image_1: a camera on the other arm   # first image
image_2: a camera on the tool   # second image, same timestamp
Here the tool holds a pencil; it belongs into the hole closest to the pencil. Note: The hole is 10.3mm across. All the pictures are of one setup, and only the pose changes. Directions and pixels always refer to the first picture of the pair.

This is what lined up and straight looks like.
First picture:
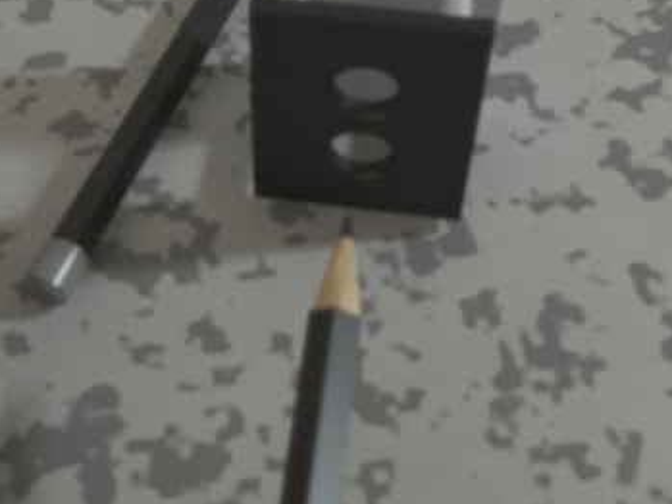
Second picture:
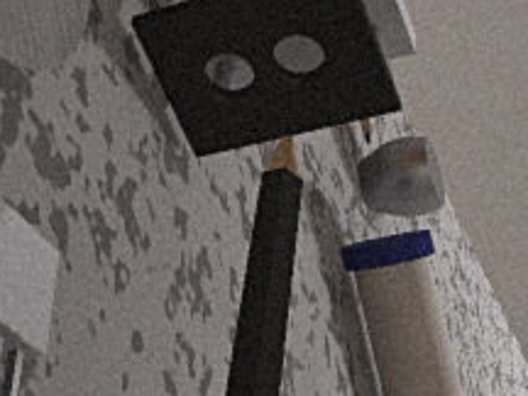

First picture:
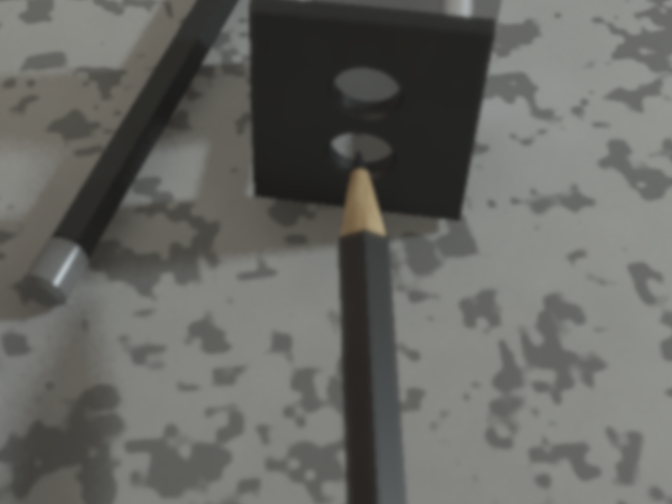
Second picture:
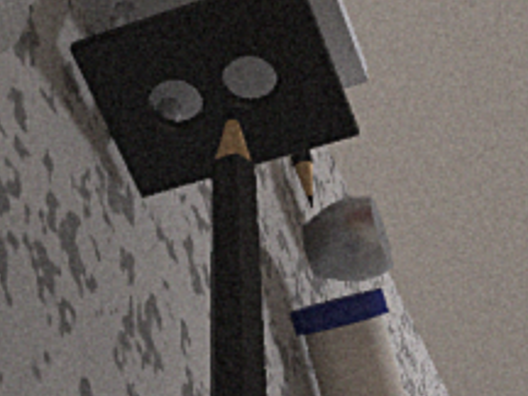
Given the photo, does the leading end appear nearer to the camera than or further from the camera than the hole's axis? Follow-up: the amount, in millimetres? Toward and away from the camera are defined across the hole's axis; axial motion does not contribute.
Further, 3 mm
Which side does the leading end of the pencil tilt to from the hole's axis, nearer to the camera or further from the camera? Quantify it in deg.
Further, 1°
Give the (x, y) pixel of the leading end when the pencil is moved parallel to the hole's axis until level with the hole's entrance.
(364, 108)
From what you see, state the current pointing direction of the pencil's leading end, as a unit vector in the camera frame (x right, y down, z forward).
[0.00, -0.72, 0.70]
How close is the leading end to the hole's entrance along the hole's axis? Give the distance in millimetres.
9 mm
